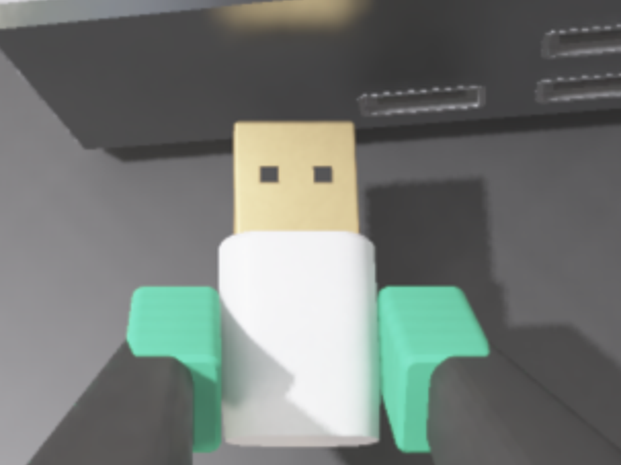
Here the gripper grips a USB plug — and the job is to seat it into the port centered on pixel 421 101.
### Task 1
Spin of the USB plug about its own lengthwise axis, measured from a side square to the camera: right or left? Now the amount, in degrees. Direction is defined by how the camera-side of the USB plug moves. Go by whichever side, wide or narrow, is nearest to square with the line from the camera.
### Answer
Right, 5°
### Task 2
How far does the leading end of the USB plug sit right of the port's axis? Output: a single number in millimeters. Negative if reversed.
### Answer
-13.6
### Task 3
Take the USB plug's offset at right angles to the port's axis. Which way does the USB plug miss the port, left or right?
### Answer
left
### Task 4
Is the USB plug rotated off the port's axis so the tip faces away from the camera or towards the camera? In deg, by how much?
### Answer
0°
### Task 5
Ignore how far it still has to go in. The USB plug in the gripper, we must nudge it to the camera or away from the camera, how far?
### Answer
Away from the camera, 8.9 mm.
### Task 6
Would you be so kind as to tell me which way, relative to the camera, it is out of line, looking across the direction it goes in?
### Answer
Toward the camera
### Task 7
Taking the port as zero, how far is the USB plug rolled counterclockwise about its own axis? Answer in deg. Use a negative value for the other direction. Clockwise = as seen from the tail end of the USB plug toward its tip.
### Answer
-12
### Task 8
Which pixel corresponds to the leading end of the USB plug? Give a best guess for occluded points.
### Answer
(293, 129)
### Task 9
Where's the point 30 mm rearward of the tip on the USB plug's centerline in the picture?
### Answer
(301, 428)
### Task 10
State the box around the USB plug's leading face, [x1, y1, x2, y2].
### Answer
[233, 121, 354, 137]
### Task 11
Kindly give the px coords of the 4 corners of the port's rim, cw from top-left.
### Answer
(363, 97), (479, 88), (479, 105), (367, 114)
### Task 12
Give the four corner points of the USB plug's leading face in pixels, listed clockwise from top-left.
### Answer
(234, 121), (354, 121), (349, 137), (233, 137)
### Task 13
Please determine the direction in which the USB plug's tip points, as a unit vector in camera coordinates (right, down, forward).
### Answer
[0.00, -0.94, 0.35]
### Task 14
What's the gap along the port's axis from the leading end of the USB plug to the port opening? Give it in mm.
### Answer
6.1 mm
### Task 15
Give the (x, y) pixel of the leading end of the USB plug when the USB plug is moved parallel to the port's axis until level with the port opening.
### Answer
(291, 75)
